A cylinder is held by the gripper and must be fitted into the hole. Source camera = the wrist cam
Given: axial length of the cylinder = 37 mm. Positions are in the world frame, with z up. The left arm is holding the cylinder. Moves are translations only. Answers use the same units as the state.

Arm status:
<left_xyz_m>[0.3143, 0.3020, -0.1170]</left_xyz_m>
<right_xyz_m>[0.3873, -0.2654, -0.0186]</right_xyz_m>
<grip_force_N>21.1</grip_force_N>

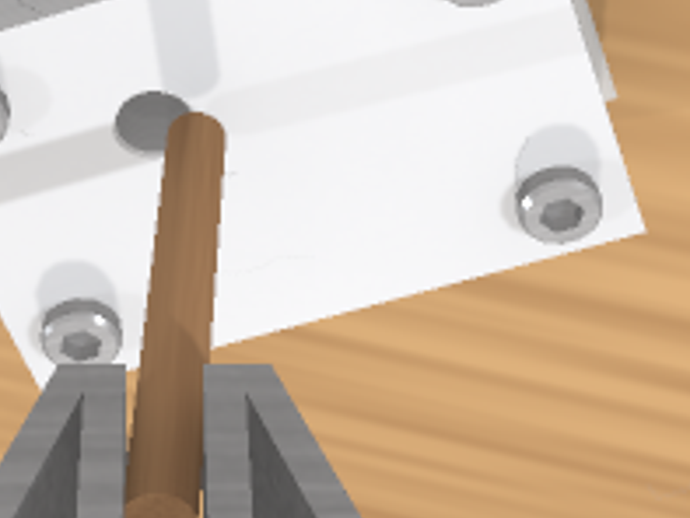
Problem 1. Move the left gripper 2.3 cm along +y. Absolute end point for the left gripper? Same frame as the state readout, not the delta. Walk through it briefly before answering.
Now at [0.3143, 0.3020, -0.1170]
Move by [0.0000, 0.0230, 0.0000]
x: 0.3143 + 0.0000 = 0.3143
y: 0.3020 + 0.0230 = 0.3250
z: -0.1170 + 0.0000 = -0.1170
Final answer: [0.3143, 0.3250, -0.1170]
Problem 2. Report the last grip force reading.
21.1 N
